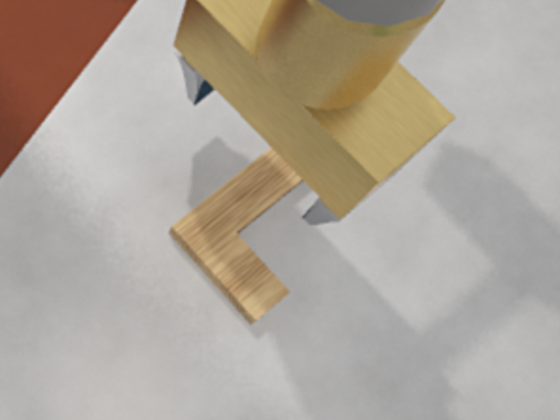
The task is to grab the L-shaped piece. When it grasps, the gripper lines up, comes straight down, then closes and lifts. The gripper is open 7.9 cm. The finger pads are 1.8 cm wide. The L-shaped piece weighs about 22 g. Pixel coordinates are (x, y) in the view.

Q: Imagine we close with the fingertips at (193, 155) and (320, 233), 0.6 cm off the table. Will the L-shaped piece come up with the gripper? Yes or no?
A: Yes
